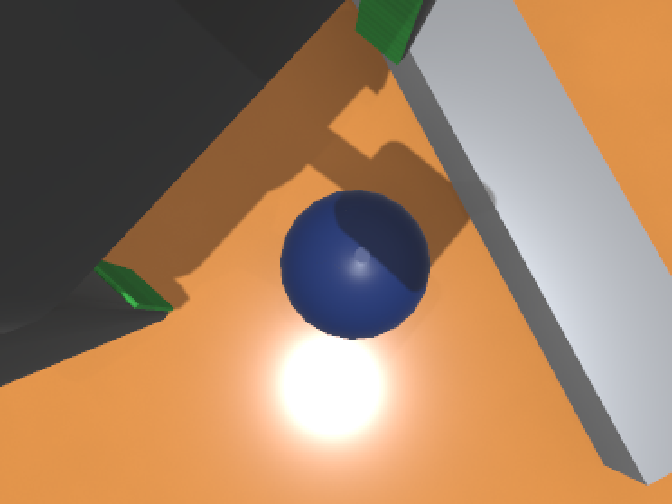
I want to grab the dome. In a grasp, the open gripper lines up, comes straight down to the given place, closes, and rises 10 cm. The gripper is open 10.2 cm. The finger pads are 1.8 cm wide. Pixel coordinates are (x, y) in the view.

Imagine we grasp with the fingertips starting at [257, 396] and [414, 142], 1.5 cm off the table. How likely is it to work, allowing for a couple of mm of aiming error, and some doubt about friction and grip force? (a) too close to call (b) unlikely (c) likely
a
